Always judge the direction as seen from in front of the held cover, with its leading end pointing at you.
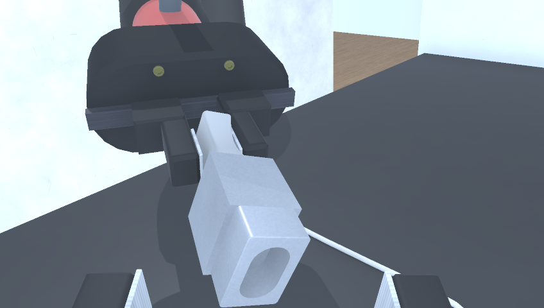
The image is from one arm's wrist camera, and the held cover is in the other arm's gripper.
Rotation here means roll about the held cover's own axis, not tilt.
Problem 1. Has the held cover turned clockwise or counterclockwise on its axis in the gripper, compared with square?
Clockwise
